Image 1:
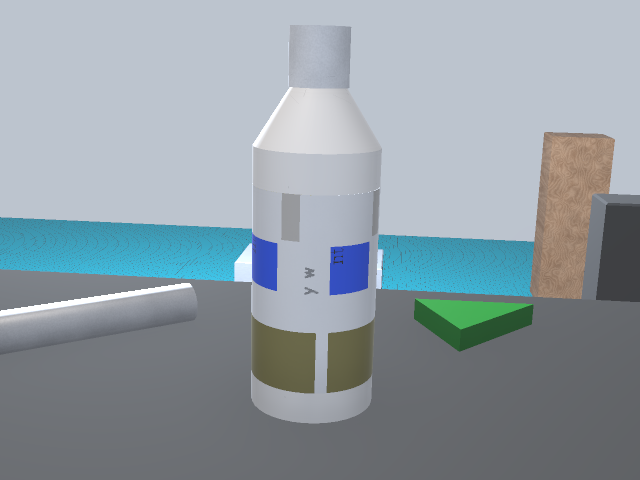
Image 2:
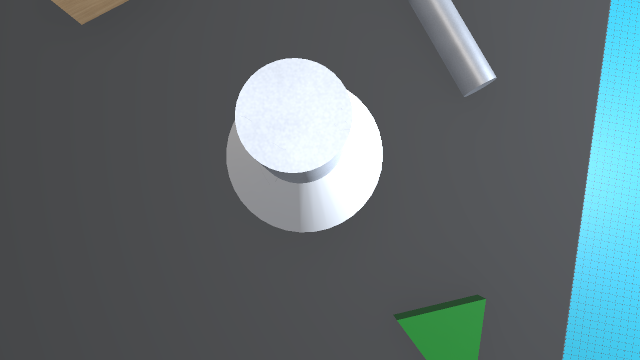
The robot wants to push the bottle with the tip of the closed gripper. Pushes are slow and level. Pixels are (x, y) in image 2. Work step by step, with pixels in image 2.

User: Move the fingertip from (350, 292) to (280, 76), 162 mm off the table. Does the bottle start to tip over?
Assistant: Center of mass: (309, 170)
The push is 162 mm up, and the edge of the base is 30 mm past the center of mass.
Tipping takes table friction over about 0.2, and most tables have more.
Answer: Yes.
